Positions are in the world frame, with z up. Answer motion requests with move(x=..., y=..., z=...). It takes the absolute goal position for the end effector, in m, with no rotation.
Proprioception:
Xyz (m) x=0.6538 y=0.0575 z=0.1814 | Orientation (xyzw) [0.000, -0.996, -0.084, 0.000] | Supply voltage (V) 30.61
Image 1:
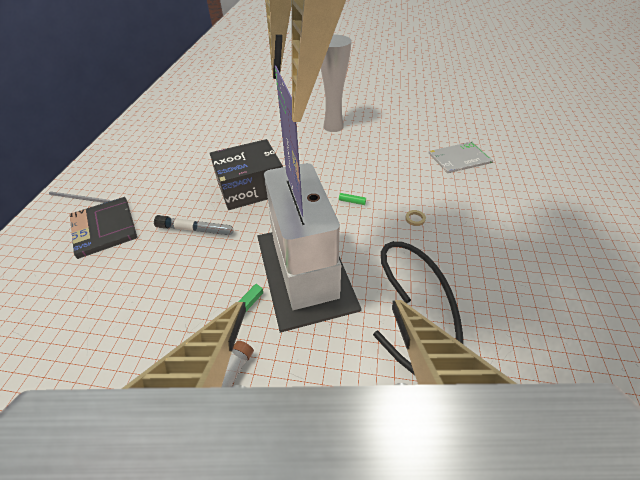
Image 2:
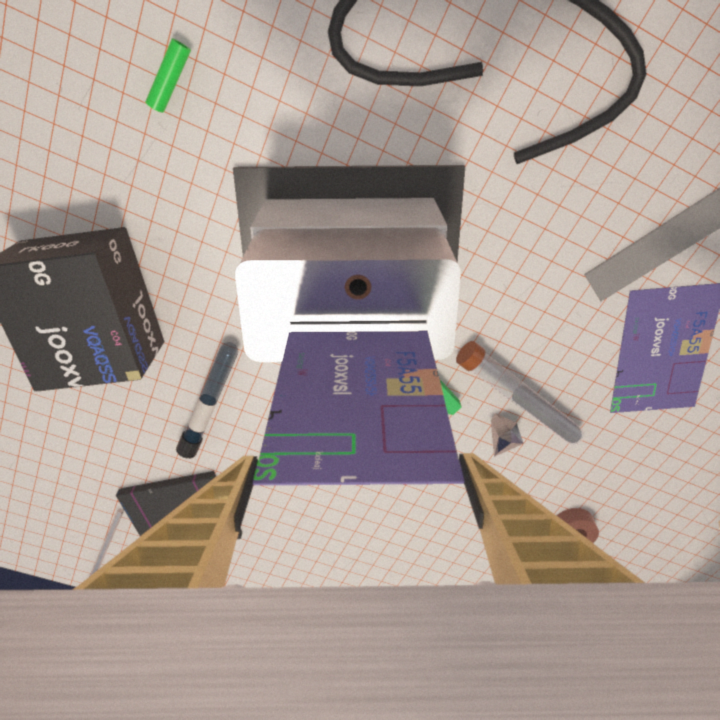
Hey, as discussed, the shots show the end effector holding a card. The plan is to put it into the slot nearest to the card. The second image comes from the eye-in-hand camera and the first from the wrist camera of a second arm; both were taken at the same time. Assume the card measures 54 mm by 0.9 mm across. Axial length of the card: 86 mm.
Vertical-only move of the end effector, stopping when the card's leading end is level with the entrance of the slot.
move(x=0.6538, y=0.0575, z=0.1736)
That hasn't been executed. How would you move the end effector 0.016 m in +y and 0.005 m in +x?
move(x=0.6588, y=0.0735, z=0.1814)
